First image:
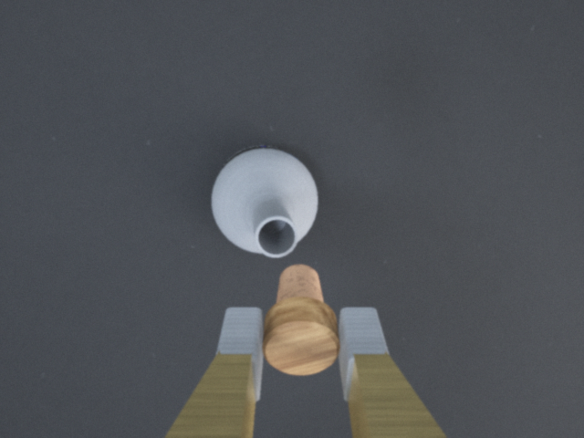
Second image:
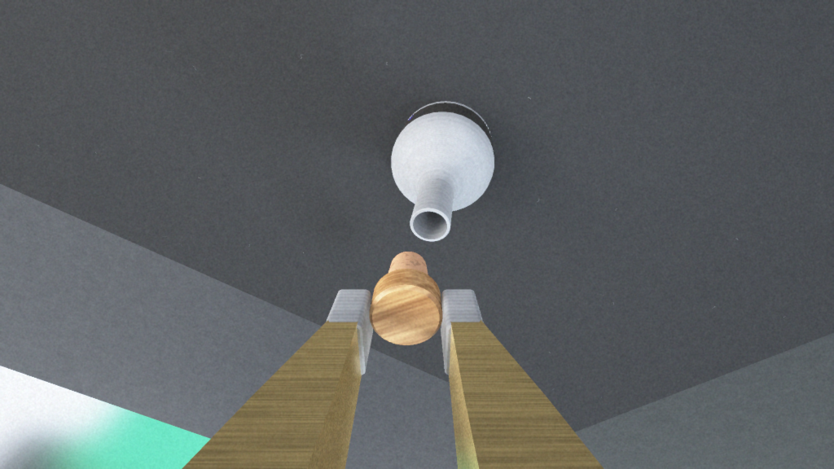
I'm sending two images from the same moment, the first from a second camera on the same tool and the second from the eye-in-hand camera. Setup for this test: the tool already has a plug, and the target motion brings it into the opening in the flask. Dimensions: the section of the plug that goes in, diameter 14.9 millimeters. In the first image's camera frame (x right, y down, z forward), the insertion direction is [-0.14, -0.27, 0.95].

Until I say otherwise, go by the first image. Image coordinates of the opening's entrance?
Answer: (276, 237)
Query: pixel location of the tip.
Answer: (299, 280)
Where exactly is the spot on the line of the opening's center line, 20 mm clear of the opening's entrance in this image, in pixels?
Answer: (282, 255)
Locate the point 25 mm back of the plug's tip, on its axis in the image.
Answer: (300, 339)
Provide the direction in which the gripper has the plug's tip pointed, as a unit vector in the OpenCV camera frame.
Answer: [0.00, -0.50, 0.87]
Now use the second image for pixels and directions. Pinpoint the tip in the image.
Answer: (408, 267)
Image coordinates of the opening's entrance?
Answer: (429, 225)
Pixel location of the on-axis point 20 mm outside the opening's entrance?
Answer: (424, 254)
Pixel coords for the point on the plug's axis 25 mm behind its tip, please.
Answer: (406, 309)
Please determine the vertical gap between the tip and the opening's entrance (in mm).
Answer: 32.6 mm
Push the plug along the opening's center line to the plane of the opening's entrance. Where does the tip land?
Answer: (420, 217)
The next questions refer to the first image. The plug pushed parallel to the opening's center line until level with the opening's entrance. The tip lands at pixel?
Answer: (286, 246)
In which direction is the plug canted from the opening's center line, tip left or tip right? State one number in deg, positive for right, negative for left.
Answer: 12
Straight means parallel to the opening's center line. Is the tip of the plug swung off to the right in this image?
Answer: Yes.
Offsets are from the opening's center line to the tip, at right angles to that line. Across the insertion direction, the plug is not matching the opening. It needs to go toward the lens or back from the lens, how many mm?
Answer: Toward the lens, 5.2 mm.
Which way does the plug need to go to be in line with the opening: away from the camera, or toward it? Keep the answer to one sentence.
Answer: It needs to go toward the camera.
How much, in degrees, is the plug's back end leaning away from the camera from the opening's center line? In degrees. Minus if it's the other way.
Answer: 11
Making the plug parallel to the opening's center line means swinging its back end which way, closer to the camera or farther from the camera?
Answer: Closer
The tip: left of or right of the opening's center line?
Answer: Right
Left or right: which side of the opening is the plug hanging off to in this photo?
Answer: right
